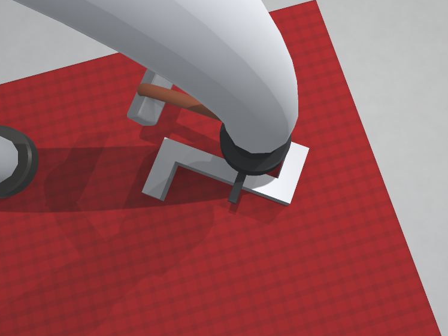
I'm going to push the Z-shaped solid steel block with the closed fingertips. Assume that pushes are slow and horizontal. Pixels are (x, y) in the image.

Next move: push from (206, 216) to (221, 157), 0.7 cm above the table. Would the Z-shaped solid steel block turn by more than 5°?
Yes
